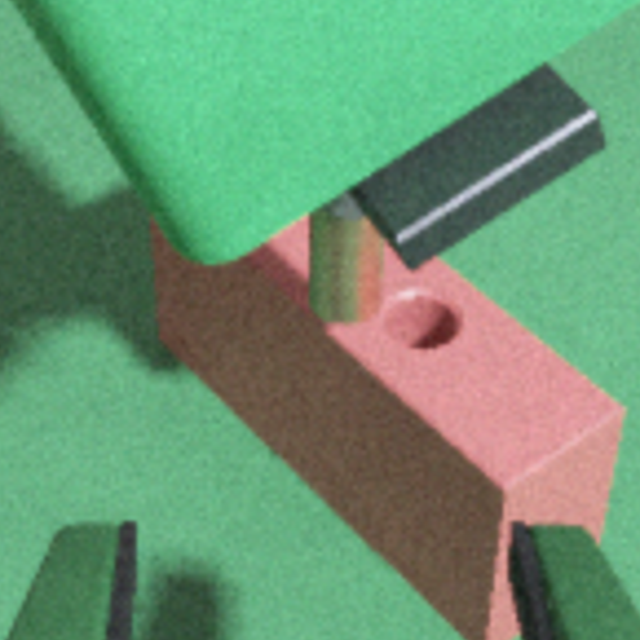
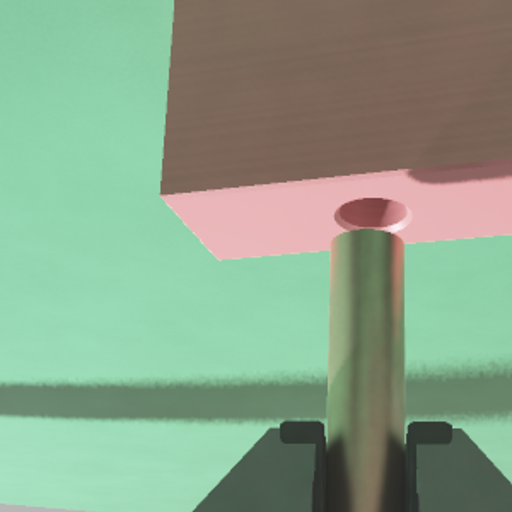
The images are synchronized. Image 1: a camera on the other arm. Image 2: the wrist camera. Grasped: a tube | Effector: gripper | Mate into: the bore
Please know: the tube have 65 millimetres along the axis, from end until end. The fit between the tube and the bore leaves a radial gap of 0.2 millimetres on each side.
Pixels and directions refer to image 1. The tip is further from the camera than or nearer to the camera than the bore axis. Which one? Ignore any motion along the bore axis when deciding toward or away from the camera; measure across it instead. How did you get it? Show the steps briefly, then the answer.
Image 1: tip at (345, 298), bore at (421, 318)
Image 2: tip at (367, 245), bore at (373, 217)
Let g be the gap along the axis, d the offset away from image 1's camera, and s the offset to the right in image 1
s ≈ -11.8 mm
In image 1 it looks 2.2 mm out along the axis: 0.69 g + 0.72 d + 0.02 s = 2.2
In image 2 it looks -0.9 mm across the axis (right is positive): 0.85 d - 0.52 s = -0.9
Solving: g = 12.2 mm, d = -8.3 mm
=> Nearer
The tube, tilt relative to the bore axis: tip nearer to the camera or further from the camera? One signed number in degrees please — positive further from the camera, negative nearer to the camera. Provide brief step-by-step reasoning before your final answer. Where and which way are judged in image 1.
If it were straight, the tube would be seen about 44° from end-on
It's seen about 44° from end-on
Its rear end leans 44 - 44 = 0°
=> 0
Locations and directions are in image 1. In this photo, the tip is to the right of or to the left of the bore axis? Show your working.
Tip at (345, 298), bore at (421, 318)
Gap along the axis ≈ 12.1 mm
Pushed straight in, it lands at (343, 353)
Its miss has a component of 75.8 px to the left
Scale that way ≈ 6.41 px/mm
Offset = 75.8 / 6.41 = 11.8 mm
=> Left
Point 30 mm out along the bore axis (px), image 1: (430, 177)
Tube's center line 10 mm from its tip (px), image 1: (346, 251)
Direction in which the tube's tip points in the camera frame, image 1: [0.01, 0.74, 0.68]
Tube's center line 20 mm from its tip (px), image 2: (366, 374)
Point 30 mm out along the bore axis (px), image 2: (372, 388)
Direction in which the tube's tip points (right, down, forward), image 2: [0.01, -0.97, 0.25]
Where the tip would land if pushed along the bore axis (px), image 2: (367, 172)
